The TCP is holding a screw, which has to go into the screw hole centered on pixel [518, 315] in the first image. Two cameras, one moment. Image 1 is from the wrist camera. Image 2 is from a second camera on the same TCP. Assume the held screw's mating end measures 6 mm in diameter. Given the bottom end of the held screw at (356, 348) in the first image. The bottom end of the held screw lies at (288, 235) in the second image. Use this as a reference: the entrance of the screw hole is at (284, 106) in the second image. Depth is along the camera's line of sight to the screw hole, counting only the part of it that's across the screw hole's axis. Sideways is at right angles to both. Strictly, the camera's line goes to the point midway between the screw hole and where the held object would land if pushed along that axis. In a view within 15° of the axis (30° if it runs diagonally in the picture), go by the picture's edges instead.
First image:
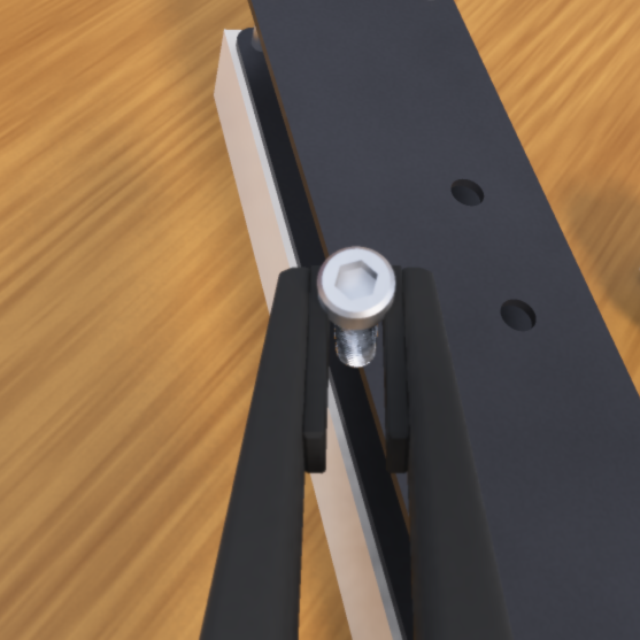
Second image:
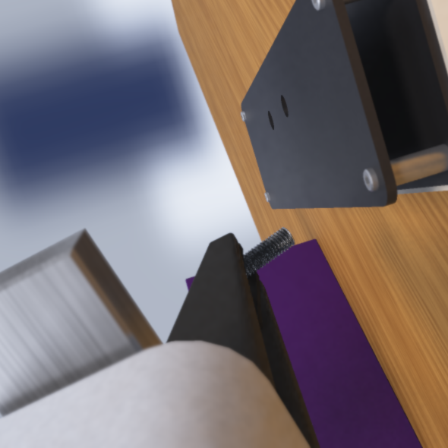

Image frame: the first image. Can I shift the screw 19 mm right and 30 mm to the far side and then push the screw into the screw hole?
No. Tilt the screw's back end 5° right and 18° to the far side, pivoting on its leading end. Then make that move, and push it straight in.
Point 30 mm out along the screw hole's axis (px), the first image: (596, 204)
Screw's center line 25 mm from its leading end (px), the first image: (356, 282)
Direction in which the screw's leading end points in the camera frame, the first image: [0.00, 0.37, 0.93]
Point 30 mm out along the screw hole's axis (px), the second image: (183, 135)
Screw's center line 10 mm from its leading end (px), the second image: (259, 256)
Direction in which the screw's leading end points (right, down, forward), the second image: [0.80, -0.55, 0.23]
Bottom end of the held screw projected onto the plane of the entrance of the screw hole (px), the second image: (326, 224)
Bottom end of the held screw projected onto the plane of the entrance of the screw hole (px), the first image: (339, 383)
